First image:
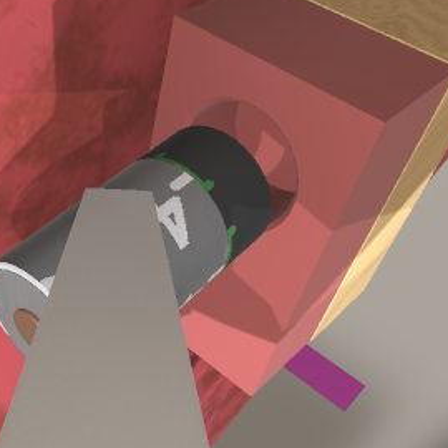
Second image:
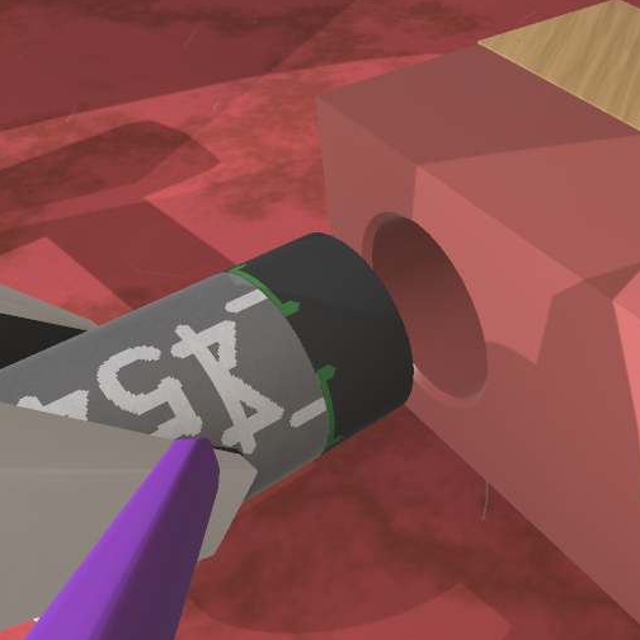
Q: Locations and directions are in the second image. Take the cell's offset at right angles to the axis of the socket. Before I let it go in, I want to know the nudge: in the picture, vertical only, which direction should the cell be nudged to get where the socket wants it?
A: Down
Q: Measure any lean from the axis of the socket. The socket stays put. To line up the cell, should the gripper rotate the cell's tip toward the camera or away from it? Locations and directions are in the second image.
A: Rotate the tip 5° toward the camera.
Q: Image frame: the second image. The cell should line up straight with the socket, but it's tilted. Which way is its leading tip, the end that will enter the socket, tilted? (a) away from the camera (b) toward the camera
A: a
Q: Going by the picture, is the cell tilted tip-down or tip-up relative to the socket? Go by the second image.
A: tip-up
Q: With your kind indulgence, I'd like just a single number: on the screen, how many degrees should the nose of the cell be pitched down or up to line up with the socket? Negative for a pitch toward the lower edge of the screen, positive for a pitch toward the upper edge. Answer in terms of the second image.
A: -3°
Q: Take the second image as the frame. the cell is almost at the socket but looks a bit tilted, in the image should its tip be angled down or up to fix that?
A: its tip should be angled down.
